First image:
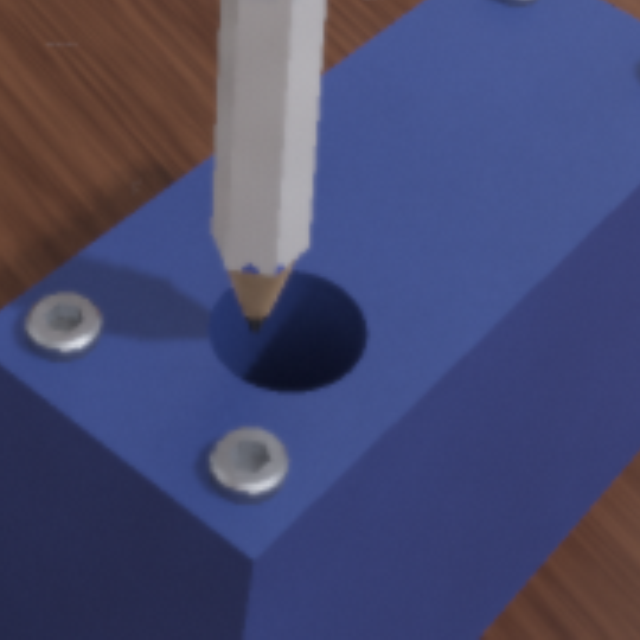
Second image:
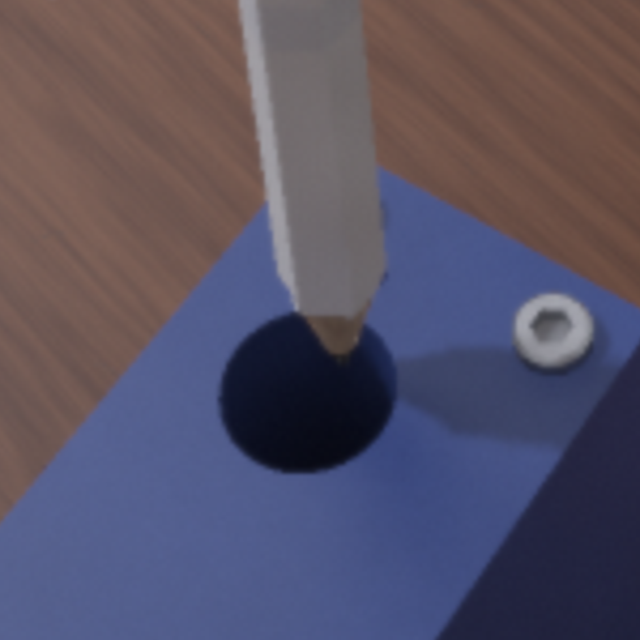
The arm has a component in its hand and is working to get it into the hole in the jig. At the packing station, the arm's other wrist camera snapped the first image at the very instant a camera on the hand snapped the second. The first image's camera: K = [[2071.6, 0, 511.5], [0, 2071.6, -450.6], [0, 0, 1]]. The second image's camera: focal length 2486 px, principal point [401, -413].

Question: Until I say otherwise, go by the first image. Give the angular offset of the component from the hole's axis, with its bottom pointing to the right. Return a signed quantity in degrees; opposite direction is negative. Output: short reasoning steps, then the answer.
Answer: Bottom at [255, 329]
30 mm back along its center line: [270, 54]
If it were straight, that would be at [292, 39]
The difference has a component of 19.6 px to the left
At about 13.22 px/mm, that's 19.6 / 13.22 = 1.5 mm
Its rear end leans asin(1.5 / 30) = 3° that way, so its bottom points to the right
=> 3
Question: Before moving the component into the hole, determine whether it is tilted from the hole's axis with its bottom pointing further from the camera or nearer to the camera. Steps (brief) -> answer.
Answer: If it were straight, the component would be seen about 44° from end-on
It's seen about 40° from end-on
Its rear end leans 44 - 40 = 4° nearer to the camera, so its bottom points further from the camera
=> Further
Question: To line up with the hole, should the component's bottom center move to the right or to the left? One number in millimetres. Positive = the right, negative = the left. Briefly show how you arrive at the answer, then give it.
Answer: Bottom at [255, 329], hole at [288, 329]
Gap along the axis ≈ 1.2 mm
Pushed straight in, it lands at [254, 339]
Its miss has a component of 32.8 px to the left
Scale that way ≈ 12.08 px/mm
Offset = 32.8 / 12.08 = 2.7 mm
=> 2.7
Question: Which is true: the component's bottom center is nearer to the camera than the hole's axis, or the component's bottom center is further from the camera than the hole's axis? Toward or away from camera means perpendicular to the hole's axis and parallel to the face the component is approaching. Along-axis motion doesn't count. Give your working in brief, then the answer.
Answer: The first image: bottom at [255, 329], hole at [288, 329]
The second image: bottom at [343, 361], hole at [308, 389]
Let g be the gap along the axis, d the offset away from the first image's camera, and s the offset to the right in the first image
s ≈ -2.7 mm
In the first image it looks -0.3 mm out along the axis: 0.69 g + 0.72 d + 0.01 s = -0.3
In the second image it looks 1.2 mm out along the axis: 0.51 g - 0.83 d + 0.22 s = 1.2
Solving: g = 1.1 mm, d = -1.5 mm
=> Nearer
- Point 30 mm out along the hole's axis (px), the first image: [327, 43]
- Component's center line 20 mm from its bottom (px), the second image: [322, 189]
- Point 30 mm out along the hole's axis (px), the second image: [247, 150]
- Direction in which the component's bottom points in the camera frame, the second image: [0.06, 0.78, 0.62]
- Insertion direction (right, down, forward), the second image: [0.11, 0.74, 0.67]
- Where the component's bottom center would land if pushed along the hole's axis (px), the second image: [345, 369]
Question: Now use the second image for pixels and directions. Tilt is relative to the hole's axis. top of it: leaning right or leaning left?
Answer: right
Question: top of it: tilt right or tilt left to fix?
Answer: left
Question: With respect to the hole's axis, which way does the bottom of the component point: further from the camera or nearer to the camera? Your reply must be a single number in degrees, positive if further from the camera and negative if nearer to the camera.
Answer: -3
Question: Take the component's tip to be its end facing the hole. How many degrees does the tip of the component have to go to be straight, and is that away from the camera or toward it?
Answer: 3°, away from the camera
